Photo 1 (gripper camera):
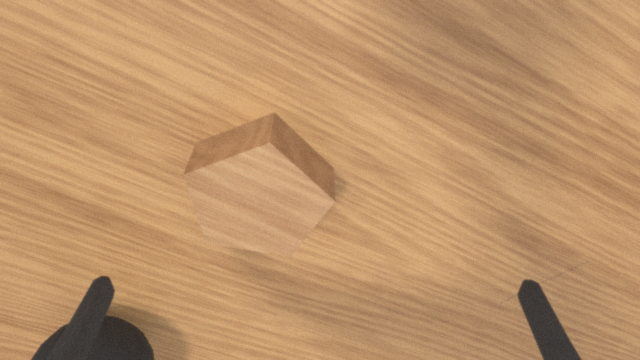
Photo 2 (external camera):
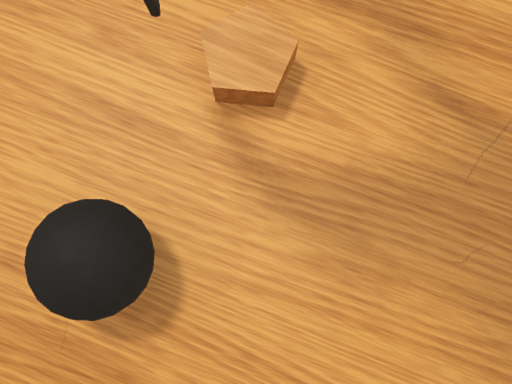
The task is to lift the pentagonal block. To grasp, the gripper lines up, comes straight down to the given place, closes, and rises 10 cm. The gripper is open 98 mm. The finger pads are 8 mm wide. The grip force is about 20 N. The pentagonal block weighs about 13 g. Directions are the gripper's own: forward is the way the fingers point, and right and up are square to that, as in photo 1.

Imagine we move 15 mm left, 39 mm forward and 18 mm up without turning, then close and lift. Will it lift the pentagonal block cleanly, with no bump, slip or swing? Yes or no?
No
